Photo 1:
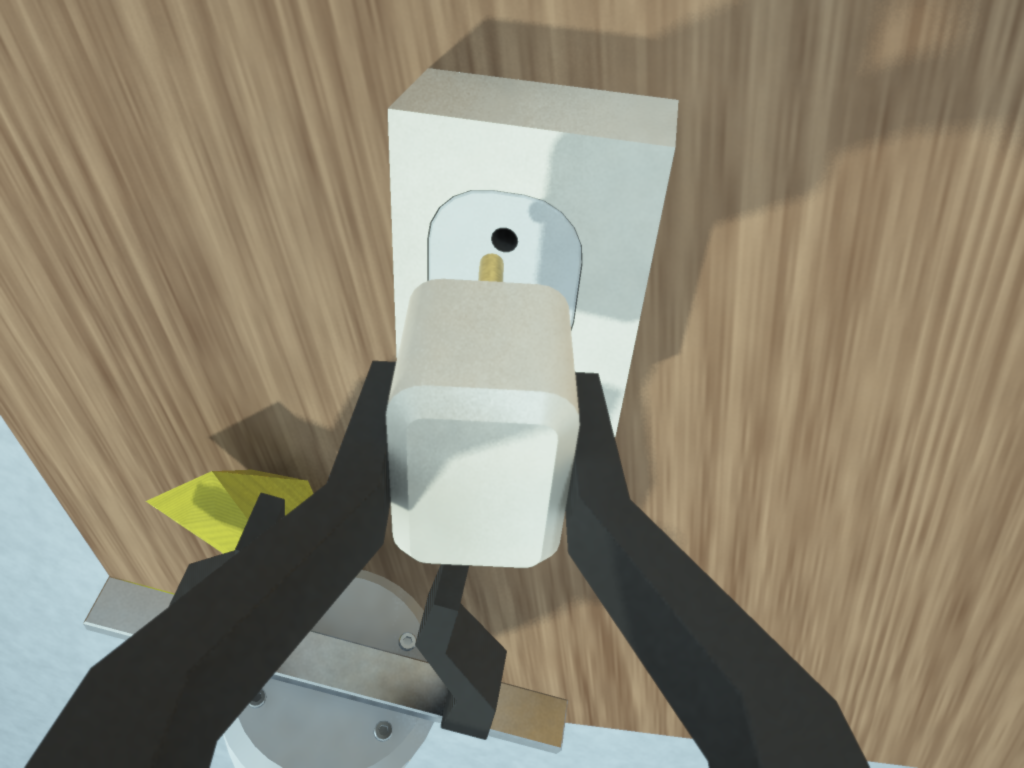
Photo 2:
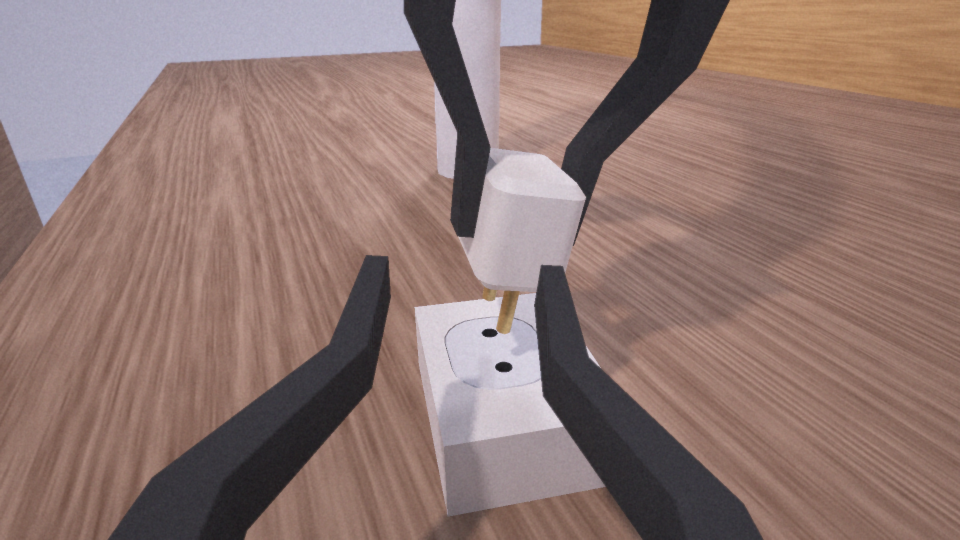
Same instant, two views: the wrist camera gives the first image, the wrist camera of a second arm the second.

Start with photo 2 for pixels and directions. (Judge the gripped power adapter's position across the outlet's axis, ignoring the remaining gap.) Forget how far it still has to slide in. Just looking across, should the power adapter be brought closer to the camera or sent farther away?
closer
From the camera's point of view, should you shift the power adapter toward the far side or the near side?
The near side
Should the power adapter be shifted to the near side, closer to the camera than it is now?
Yes
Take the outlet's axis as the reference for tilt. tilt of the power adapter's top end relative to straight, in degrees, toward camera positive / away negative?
-2°
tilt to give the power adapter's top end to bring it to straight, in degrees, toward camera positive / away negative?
+2°
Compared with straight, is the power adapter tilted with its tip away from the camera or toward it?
It's tilted with its tip toward the camera.
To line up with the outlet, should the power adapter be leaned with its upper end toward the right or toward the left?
Its upper end should be leaned toward the left.
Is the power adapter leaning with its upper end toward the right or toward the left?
Its upper end is leaning toward the right.
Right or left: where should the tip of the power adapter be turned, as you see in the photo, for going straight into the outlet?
right
